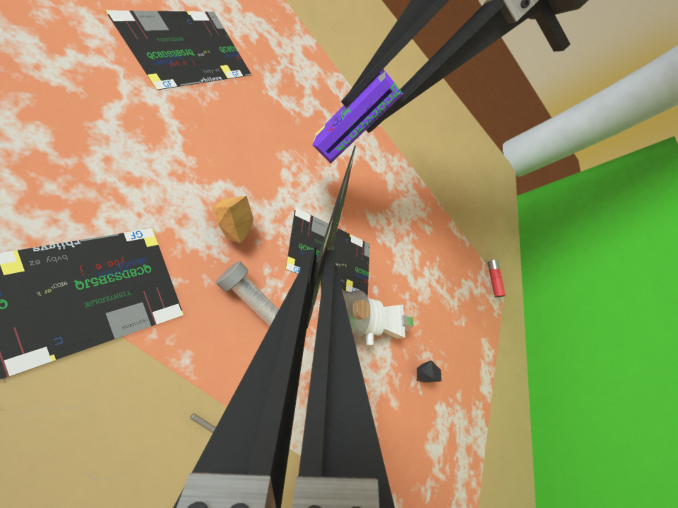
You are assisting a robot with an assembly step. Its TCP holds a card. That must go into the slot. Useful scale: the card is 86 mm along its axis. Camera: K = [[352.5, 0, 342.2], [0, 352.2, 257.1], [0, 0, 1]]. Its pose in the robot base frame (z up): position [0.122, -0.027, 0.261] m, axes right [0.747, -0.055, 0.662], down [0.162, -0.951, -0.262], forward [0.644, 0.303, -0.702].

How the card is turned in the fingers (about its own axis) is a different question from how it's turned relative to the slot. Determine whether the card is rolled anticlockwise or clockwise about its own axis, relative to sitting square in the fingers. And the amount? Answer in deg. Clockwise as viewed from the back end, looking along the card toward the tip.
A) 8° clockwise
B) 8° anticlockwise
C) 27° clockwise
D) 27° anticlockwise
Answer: A
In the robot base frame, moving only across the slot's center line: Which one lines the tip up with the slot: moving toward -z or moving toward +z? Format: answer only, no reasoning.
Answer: +z
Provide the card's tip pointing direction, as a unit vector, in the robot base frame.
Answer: [0.45, 0.88, -0.14]
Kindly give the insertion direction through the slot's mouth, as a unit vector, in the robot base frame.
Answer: [0.47, 0.76, -0.44]
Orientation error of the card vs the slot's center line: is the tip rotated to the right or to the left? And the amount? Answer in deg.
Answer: Right, 10°
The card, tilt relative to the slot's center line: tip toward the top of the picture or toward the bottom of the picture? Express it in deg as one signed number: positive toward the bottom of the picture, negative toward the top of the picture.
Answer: -16
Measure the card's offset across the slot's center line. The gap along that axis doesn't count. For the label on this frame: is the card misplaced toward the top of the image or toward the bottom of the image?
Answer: Bottom
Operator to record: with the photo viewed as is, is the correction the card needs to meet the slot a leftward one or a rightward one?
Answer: Rightward
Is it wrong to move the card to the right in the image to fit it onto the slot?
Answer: No
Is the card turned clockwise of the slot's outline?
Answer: No.
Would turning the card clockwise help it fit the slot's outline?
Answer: Yes.
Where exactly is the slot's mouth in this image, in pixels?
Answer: (357, 123)
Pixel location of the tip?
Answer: (347, 184)
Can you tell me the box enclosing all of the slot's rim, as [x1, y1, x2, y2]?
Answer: [325, 88, 392, 154]
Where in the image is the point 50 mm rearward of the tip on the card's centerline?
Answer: (328, 242)
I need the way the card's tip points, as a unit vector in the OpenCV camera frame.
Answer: [0.19, -0.73, 0.65]
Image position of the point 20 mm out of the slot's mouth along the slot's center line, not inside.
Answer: (358, 130)
